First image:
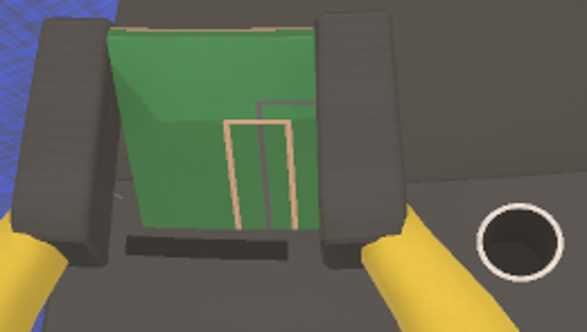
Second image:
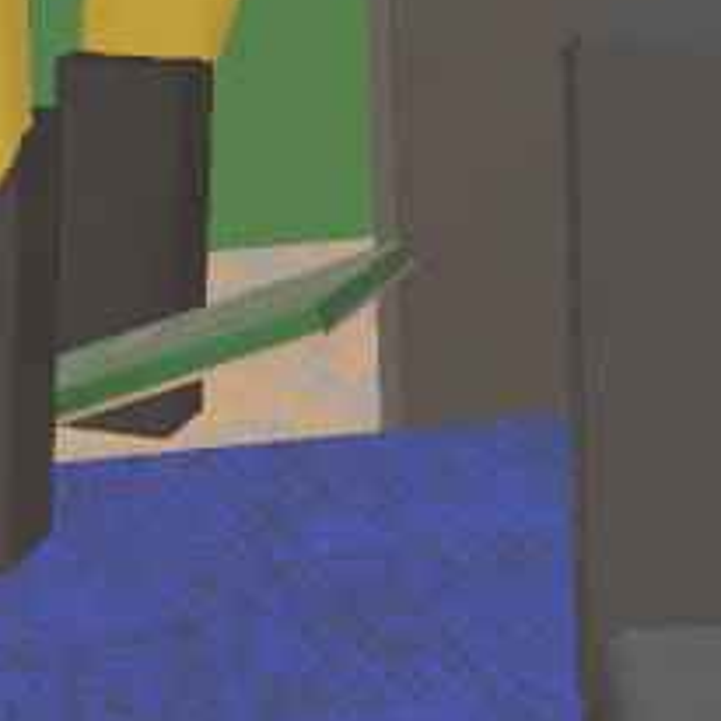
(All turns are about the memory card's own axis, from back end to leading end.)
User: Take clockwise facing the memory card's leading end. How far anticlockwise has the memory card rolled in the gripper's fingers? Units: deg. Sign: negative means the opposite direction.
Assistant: 0
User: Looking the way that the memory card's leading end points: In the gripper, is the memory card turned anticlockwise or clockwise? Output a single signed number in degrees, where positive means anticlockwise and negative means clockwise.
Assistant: 0
